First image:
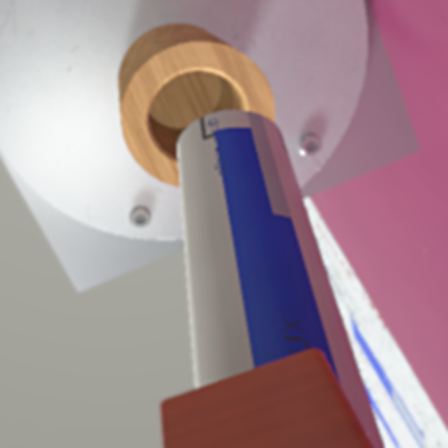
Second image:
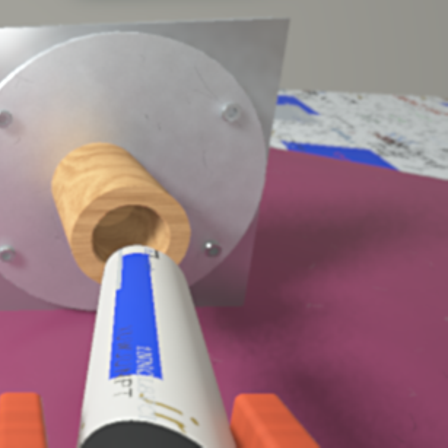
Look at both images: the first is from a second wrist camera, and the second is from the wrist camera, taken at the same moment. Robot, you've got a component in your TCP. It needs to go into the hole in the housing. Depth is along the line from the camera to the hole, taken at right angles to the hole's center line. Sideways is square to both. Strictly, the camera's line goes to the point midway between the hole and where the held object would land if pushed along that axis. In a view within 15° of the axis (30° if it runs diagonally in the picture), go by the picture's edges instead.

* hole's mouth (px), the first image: (197, 118)
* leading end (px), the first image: (229, 146)
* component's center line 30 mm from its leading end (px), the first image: (264, 324)
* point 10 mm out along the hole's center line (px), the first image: (207, 135)
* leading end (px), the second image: (144, 284)
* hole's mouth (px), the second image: (130, 239)
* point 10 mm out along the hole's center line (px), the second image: (145, 264)
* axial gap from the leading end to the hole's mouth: 13.7 mm
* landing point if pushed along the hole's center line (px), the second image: (123, 247)
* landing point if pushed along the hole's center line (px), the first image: (211, 120)

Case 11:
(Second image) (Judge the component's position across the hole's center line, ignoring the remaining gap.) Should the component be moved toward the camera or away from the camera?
toward the camera

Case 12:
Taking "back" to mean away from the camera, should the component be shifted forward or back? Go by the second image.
forward

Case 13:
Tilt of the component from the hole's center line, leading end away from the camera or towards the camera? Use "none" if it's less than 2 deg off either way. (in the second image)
away

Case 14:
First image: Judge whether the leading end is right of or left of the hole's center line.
right

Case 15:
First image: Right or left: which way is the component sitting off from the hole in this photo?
right

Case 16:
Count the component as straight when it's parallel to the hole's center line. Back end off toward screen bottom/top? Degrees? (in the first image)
Toward screen bottom, 25.1°

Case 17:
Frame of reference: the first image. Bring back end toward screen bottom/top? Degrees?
Toward screen top, 25.1°
